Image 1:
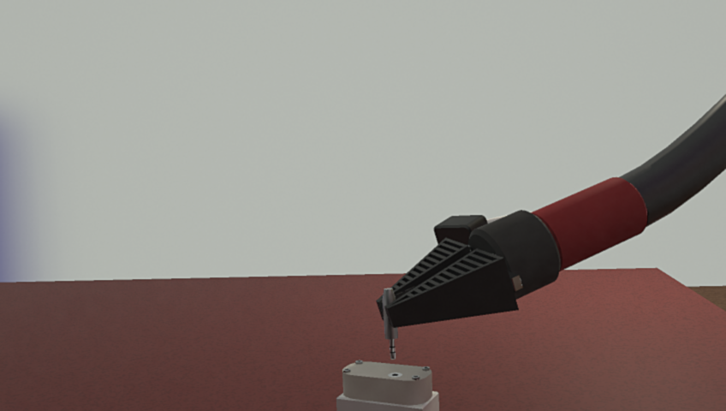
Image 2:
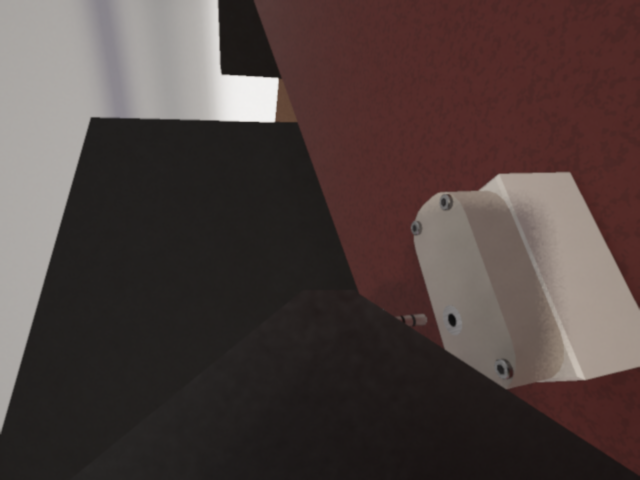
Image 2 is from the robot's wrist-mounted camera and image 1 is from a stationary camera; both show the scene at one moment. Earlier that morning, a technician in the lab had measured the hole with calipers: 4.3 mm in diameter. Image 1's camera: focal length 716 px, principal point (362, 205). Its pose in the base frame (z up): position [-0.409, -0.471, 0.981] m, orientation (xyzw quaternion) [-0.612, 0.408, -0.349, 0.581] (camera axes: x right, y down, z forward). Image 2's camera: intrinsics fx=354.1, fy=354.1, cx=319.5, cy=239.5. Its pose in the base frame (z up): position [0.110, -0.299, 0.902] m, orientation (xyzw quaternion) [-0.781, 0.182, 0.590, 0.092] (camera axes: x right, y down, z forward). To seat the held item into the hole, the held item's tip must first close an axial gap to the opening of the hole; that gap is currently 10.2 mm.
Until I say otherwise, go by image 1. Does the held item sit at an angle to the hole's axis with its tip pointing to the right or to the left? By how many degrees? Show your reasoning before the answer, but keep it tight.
Tip at (393, 359)
30 mm back along its center line: (389, 313)
If it were straight, that would be at (391, 313)
The difference has a component of 1.2 px to the left
At about 1.53 px/mm, that's 1.2 / 1.53 = 0.8 mm
Its rear end leans asin(0.8 / 30) = 2° that way, so its tip points to the right
=> 2° right
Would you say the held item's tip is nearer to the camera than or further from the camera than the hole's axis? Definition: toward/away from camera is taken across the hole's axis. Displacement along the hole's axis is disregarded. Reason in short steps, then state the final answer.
Image 1: tip at (393, 359), hole at (395, 374)
Image 2: tip at (424, 319), hole at (452, 320)
Let g be the gap along the axis, d the offset away from image 1's camera, and s the offset to the right in image 1
s ≈ -0.8 mm
In image 1 it looks 10.2 mm out along the axis: 0.95 g + 0.31 d = 10.2
In image 2 it looks 7.7 mm out along the axis: 0.82 g - 0.5 d - 0.28 s = 7.7
Solving: g = 10.2 mm, d = 1.7 mm
=> further
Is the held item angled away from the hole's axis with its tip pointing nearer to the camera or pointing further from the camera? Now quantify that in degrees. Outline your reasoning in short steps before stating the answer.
If it were straight, the held item would be seen about 73° from end-on
It's seen about 76° from end-on
Its rear end leans 76 - 73 = 3° further from the camera, so its tip points nearer to the camera
=> 3° nearer
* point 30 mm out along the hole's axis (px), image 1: (393, 329)
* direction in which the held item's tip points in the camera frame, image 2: [0.95, -0.02, 0.30]
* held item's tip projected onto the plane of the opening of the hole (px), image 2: (452, 314)
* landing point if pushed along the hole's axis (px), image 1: (393, 374)
